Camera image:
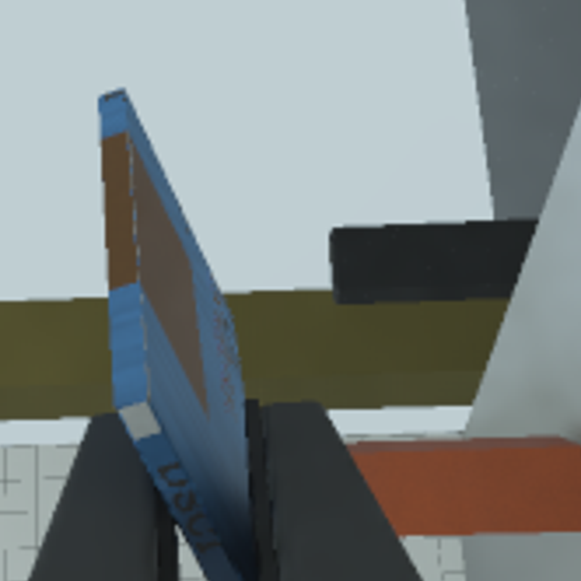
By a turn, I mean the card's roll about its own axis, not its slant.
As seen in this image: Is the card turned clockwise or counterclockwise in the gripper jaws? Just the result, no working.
counterclockwise

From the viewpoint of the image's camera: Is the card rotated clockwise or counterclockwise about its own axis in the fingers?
counterclockwise

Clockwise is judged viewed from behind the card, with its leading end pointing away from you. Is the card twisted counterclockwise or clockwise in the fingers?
counterclockwise

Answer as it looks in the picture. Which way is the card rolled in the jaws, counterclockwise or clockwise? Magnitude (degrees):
counterclockwise, 17 degrees
